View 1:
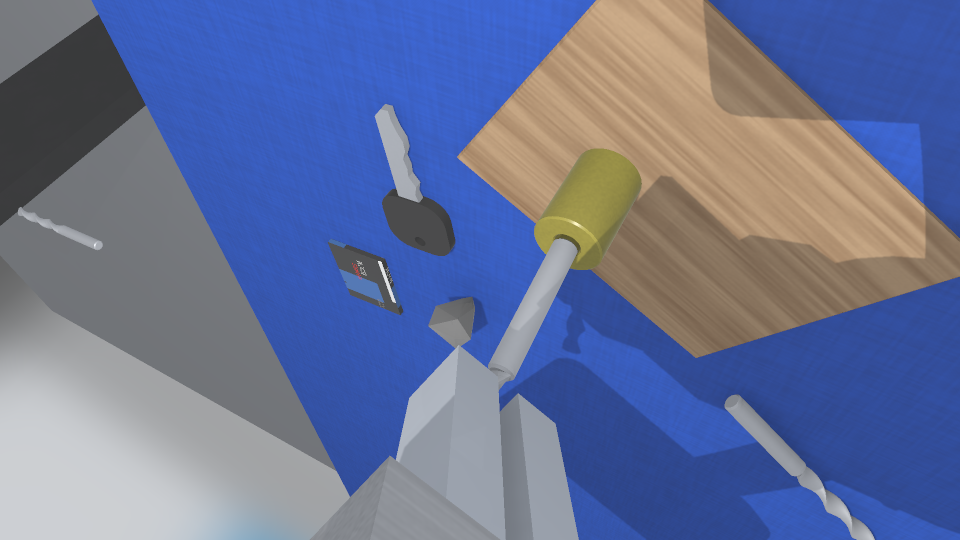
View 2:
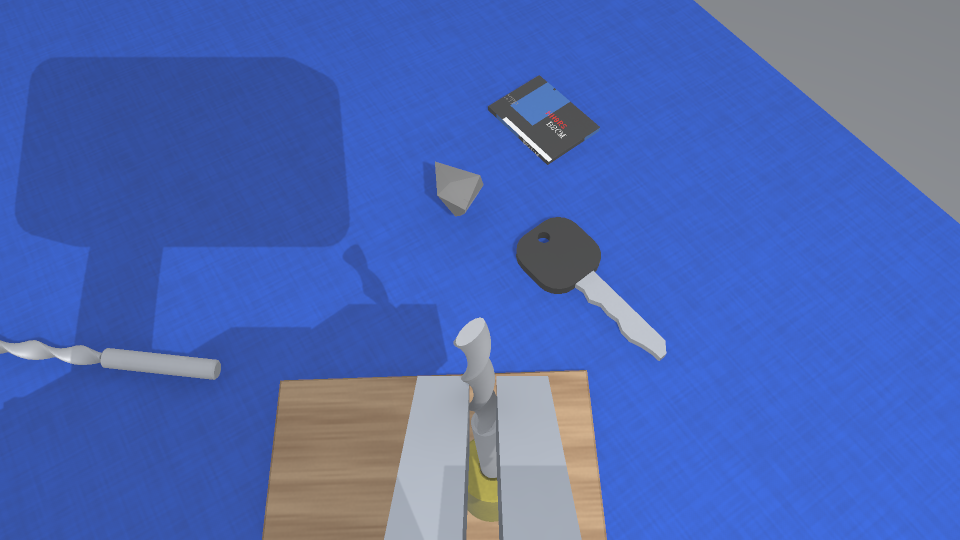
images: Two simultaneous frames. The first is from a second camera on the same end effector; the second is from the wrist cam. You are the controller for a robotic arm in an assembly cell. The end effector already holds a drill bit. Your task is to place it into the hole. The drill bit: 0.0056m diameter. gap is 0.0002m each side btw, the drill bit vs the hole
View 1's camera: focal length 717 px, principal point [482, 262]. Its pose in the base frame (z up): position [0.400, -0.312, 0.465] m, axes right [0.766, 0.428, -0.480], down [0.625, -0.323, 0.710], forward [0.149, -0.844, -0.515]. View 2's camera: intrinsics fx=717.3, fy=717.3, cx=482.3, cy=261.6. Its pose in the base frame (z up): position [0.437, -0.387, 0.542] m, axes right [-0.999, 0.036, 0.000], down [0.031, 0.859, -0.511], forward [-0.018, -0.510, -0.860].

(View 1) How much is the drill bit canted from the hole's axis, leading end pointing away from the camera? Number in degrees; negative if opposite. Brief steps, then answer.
Leading end at [566, 245]
30 mm back along its center line: [506, 361]
If it were straight, that would be at [499, 356]
The difference has a component of 1.1 px away from the camera
At about 2.27 px/mm, that's 1.1 / 2.27 = 0.5 mm
Its back end leans asin(0.5 / 30) = 1° that way, so its leading end points toward the camera
=> -1
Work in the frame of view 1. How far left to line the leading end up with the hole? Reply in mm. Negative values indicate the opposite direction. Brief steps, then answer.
Leading end at [566, 245], hole at [566, 245]
Gap along the axis ≈ 0.3 mm
Pushed straight in, it lands at [566, 244]
Its miss has a component of 0.3 px left
Scale that way ≈ 4.76 px/mm
Offset = 0.3 / 4.76 = 0.1 mm
=> -0.1
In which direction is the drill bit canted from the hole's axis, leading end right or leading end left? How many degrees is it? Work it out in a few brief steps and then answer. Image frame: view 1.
Leading end at [566, 245]
30 mm back along its center line: [506, 361]
If it were straight, that would be at [499, 356]
The difference has a component of 8.6 px right
At about 5.31 px/mm, that's 8.6 / 5.31 = 1.6 mm
Its back end leans asin(1.6 / 30) = 3° that way, so its leading end points left
=> left, 3 degrees
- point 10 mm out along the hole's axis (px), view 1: [546, 279]
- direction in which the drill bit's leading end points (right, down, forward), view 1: [0.44, -0.74, 0.51]
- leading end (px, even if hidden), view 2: [492, 466]
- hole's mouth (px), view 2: [492, 466]
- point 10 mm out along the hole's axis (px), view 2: [492, 454]
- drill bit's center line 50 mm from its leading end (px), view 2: [480, 389]
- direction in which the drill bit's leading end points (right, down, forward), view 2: [0.06, 0.51, 0.86]
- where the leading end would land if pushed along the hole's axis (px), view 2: [492, 466]
